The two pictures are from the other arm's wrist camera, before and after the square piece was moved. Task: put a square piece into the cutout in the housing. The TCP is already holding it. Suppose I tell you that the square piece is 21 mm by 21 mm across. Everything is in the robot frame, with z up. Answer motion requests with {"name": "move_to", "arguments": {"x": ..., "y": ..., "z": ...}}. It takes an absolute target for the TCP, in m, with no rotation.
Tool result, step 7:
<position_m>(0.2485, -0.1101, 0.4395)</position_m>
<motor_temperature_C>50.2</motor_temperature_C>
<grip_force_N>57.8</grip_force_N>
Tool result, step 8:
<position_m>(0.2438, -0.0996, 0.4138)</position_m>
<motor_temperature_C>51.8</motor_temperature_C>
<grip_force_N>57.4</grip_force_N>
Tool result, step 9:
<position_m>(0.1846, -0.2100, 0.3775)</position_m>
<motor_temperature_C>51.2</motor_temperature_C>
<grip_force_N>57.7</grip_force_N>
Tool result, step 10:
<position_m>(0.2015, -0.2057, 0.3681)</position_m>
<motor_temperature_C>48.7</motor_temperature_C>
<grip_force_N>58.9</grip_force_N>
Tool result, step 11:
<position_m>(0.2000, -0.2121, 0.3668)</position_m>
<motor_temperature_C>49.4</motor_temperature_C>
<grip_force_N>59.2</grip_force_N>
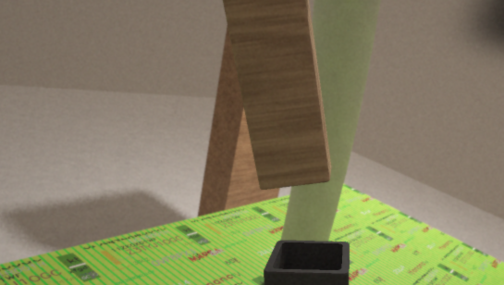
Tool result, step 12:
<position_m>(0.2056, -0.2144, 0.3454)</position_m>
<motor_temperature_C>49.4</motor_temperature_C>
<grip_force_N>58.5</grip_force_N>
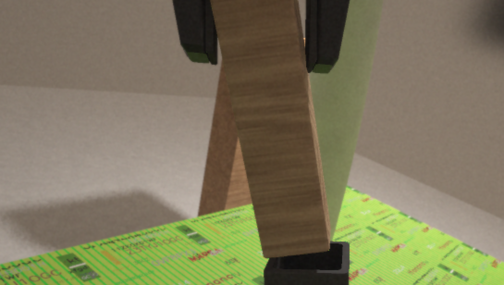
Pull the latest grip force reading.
58.5 N
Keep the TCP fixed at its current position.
{"name": "move_to", "arguments": {"x": 0.2056, "y": -0.2144, "z": 0.3454}}
